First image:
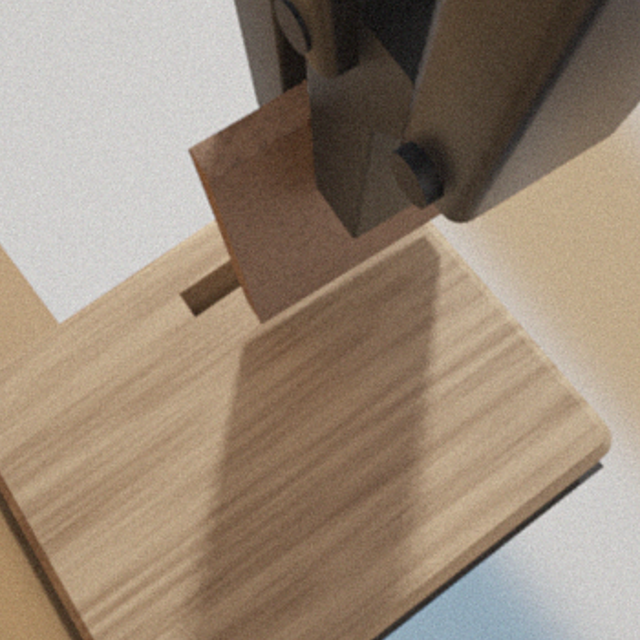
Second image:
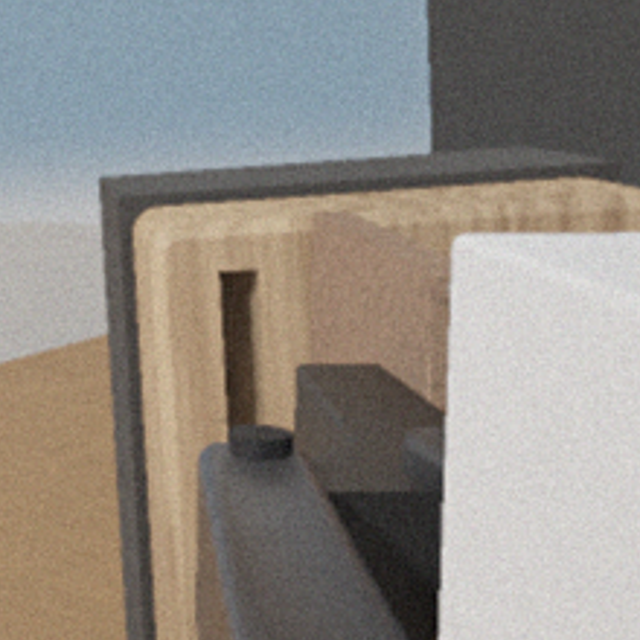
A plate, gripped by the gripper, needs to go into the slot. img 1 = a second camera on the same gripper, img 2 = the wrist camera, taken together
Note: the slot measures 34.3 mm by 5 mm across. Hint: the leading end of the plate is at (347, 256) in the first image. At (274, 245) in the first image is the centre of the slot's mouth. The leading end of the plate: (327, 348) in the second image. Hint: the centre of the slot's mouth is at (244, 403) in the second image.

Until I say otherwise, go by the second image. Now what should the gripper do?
Turn the plate 4 degrees counterclockwise, as seen from its tail end. Move the plate 9.2 mm left and 8.0 mm toward the bottom of the picture. Then slide it straight in.
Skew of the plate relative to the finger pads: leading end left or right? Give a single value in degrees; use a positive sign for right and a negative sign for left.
1
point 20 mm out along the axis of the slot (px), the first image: (263, 193)
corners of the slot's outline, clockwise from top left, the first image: (178, 294), (350, 176), (369, 198), (195, 318)
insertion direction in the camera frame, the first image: [0.08, 0.37, 0.92]
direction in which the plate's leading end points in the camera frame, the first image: [0.10, 0.38, 0.92]
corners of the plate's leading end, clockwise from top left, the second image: (312, 211), (350, 211), (342, 481), (306, 481)
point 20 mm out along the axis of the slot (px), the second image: (276, 445)
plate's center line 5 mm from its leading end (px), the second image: (337, 356)
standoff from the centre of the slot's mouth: 4.1 mm
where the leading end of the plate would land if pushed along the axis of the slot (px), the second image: (320, 341)
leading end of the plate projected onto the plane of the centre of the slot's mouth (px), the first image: (347, 265)
